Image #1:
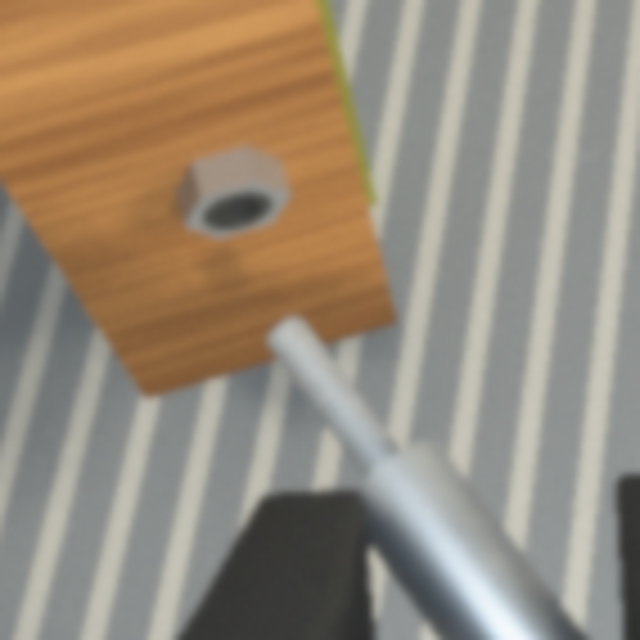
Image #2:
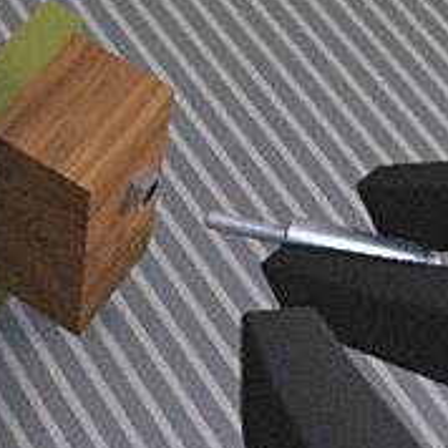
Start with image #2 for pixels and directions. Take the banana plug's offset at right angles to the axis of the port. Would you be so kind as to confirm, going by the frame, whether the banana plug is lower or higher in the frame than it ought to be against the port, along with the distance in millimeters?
Higher, 1 mm
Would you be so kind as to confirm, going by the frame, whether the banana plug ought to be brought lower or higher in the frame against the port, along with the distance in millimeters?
Lower, 1 mm
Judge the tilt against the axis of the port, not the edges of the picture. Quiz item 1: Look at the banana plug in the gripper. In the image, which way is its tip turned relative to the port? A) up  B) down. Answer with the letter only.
B
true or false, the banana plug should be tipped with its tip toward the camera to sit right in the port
false
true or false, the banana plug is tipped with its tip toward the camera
true
